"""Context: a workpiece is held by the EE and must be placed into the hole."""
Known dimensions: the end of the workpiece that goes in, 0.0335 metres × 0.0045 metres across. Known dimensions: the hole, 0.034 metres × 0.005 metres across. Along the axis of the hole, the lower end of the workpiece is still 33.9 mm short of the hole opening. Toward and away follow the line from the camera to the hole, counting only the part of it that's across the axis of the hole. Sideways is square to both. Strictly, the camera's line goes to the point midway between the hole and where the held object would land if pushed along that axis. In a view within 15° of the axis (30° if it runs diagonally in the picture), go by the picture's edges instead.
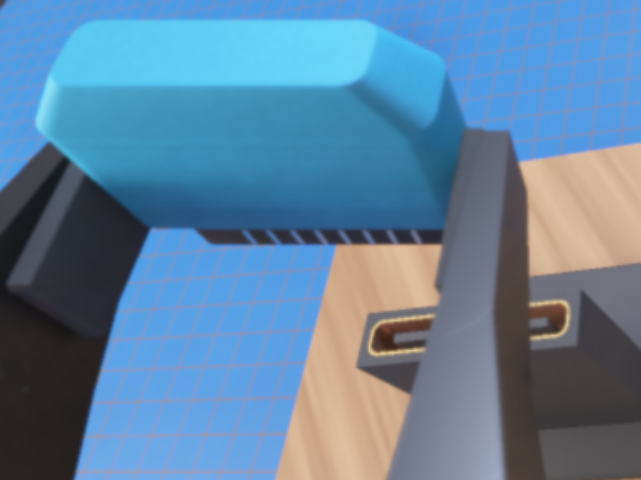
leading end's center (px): [344, 229]
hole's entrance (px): [466, 328]
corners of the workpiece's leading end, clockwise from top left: [216, 213], [481, 213], [475, 245], [203, 245]
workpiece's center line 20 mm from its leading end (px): [279, 139]
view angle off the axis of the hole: 36°
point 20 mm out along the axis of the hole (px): [396, 279]
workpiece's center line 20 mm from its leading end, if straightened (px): [229, 146]
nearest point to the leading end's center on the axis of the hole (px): [334, 237]
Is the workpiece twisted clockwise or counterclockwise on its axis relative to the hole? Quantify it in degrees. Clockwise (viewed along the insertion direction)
0°
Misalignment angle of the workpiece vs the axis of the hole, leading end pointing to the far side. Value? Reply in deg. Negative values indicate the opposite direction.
13
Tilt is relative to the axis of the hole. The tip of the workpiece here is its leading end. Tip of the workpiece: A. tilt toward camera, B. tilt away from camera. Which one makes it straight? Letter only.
A
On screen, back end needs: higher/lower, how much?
Lower, 10°
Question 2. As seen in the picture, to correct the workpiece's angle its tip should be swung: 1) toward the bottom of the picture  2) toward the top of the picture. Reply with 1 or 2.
2
